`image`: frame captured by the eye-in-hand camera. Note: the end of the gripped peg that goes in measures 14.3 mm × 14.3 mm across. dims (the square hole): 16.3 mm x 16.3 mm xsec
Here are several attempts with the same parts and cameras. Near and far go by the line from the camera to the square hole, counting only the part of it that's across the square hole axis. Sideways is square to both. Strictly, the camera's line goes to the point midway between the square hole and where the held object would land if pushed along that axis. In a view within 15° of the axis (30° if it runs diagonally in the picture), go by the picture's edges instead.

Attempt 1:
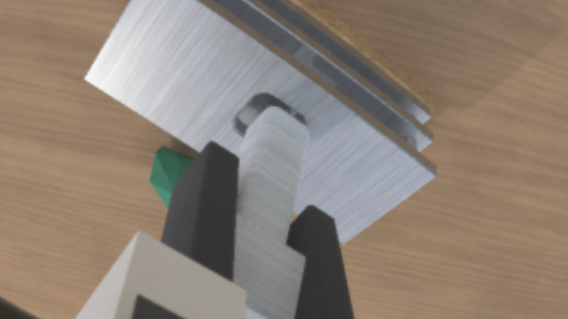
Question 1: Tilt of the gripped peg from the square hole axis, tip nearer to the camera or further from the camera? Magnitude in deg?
1° nearer
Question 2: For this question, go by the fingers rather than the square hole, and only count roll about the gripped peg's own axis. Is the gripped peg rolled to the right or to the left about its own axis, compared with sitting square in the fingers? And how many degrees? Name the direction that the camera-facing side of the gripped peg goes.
0°
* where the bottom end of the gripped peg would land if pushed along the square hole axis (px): (278, 128)
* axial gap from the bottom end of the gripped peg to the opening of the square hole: 1.8 mm

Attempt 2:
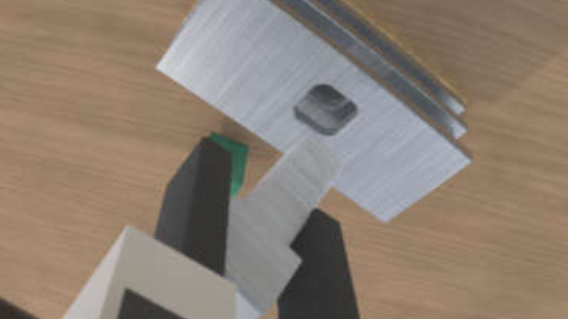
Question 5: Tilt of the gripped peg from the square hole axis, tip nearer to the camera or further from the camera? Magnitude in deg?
11° further
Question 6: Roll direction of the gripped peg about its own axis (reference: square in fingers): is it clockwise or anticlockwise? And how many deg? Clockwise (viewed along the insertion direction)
0°
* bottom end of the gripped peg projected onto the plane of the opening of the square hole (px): (320, 117)
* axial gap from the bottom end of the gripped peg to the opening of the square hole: 22.2 mm

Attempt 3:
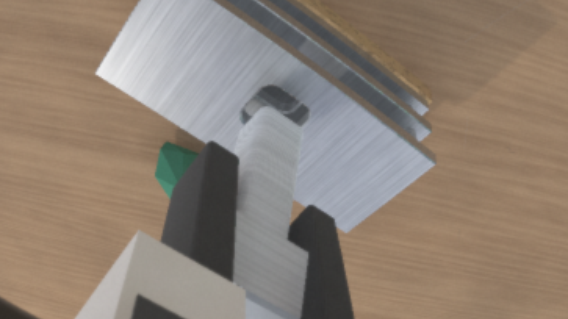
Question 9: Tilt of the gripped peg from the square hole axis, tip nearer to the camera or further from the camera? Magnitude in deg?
0°
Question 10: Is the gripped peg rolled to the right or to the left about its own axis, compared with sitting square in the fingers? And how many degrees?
0°
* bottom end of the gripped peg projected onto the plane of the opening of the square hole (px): (275, 115)
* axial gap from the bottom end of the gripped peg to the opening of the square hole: 8.6 mm

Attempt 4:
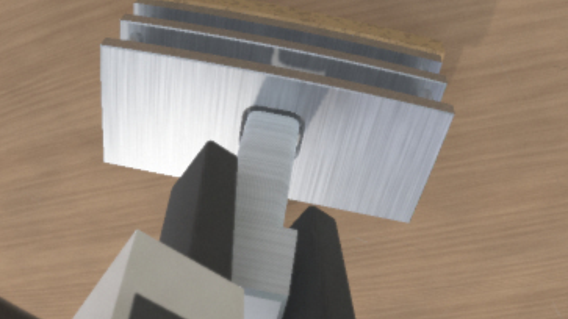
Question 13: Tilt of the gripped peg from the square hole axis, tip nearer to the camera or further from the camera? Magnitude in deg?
0°
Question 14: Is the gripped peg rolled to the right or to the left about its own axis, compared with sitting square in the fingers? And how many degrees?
28° left
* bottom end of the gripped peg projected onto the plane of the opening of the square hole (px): (271, 133)
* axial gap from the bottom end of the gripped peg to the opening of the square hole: 0.8 mm

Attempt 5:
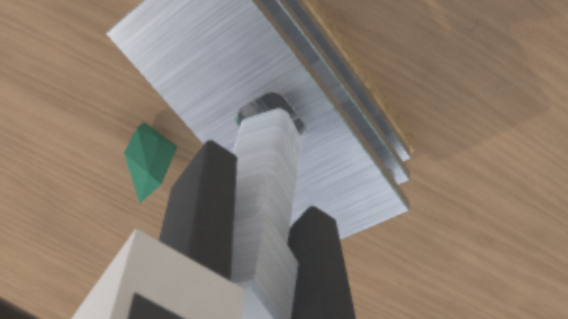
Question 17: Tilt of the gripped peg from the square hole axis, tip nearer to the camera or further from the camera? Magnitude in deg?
3° nearer
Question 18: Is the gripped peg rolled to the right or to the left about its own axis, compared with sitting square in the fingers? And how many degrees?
29° right
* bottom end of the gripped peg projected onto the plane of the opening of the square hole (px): (276, 120)
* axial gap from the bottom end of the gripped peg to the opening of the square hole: 7.6 mm

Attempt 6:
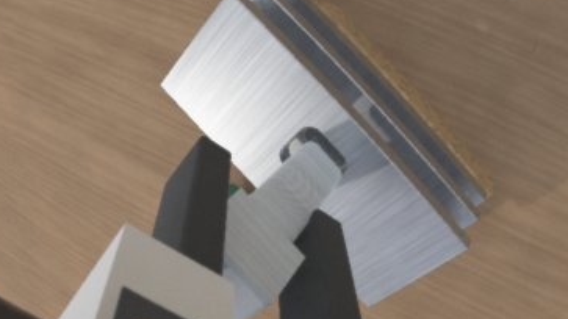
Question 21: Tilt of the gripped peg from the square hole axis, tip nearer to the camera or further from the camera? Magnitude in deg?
6° further
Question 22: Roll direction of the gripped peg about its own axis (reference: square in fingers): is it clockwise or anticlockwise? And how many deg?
3° clockwise
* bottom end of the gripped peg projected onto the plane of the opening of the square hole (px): (314, 167)
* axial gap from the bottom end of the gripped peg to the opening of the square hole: 2.3 mm

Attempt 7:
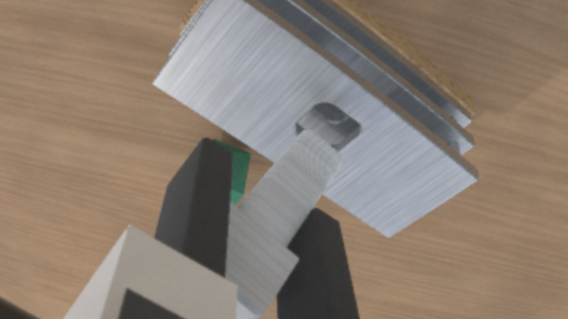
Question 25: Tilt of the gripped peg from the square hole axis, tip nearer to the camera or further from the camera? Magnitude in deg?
10° further
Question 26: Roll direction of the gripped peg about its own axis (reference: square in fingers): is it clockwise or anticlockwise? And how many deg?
6° anticlockwise
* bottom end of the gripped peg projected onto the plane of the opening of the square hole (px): (318, 126)
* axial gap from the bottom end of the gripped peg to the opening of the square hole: 14.1 mm

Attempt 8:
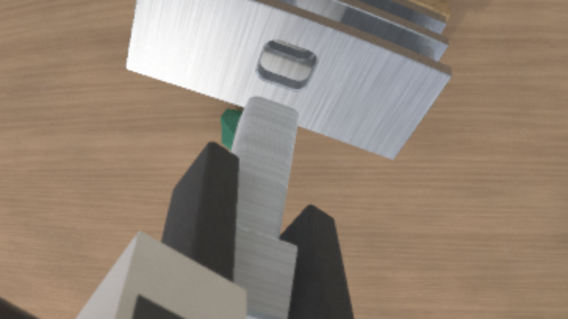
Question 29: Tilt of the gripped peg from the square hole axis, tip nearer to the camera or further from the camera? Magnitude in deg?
0°
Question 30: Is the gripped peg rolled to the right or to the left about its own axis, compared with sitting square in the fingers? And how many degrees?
16° left
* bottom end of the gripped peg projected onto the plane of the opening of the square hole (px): (283, 59)
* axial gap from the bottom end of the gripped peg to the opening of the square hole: 27.6 mm
